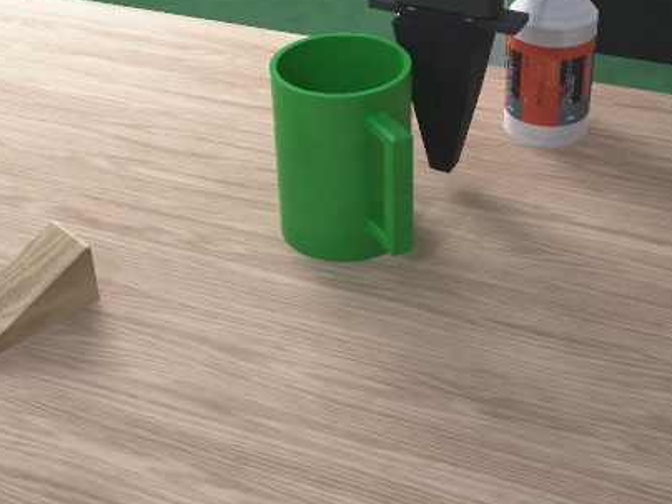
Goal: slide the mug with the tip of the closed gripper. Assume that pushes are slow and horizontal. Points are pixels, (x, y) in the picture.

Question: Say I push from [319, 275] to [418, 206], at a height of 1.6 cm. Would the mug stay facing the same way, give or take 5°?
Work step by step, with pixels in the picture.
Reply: In the picture, it goes mostly right.
The center of mass is at [348, 161]. Projected to the push's height, it's at [350, 205].
The push's line passes below the center of mass.
Pushing right, below the center of mass, turns it counterclockwise.
Answer: No.
